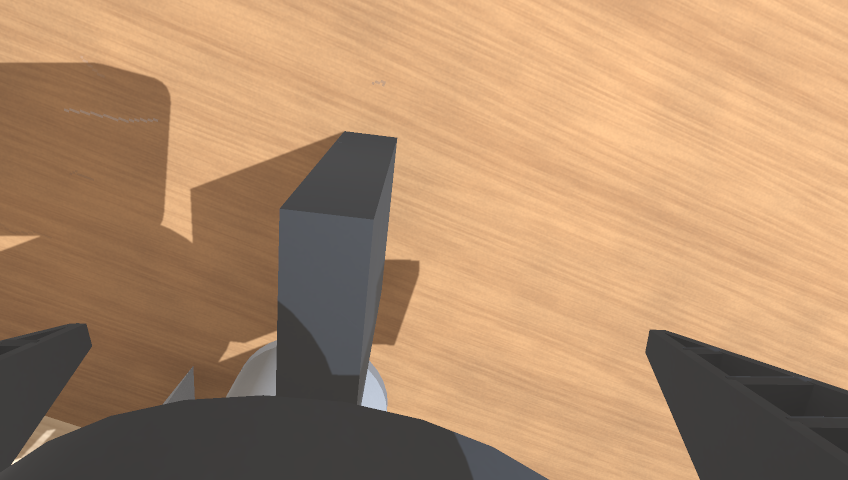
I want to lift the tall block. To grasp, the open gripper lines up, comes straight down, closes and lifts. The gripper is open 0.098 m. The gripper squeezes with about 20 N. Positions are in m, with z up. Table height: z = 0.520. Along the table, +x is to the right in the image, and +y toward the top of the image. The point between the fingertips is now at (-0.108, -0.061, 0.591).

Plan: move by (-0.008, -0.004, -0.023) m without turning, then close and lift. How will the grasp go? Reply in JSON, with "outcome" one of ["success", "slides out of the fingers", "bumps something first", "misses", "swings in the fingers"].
{"outcome": "success"}
